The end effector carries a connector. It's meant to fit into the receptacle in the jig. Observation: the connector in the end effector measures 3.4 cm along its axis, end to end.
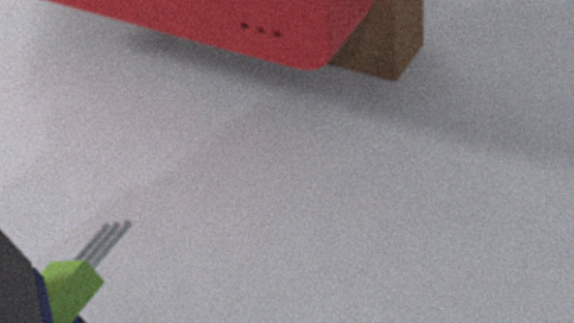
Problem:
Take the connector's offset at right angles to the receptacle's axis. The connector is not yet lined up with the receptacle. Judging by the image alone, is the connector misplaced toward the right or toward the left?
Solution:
Toward the right
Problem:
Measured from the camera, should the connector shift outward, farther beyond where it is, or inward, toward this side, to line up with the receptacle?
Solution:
Outward
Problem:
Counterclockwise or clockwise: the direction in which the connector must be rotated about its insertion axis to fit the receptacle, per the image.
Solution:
clockwise
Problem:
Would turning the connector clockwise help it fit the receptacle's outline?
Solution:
Yes.
